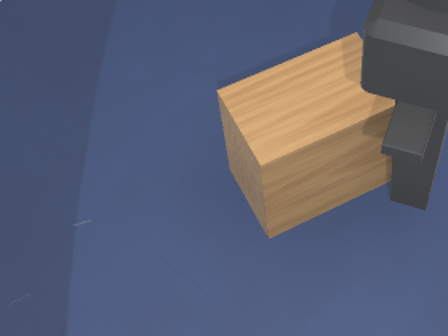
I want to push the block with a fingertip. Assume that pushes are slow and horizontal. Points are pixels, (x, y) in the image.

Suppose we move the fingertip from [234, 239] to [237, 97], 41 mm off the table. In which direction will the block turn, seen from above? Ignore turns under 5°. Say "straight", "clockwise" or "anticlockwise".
clockwise
